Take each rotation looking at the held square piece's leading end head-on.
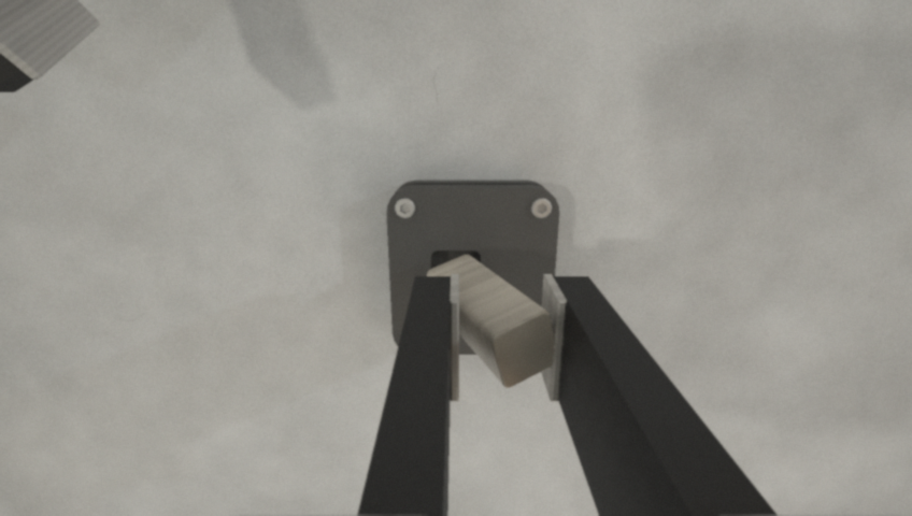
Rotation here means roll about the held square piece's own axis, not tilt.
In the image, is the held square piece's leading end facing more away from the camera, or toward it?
away
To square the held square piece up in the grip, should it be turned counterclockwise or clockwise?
counterclockwise
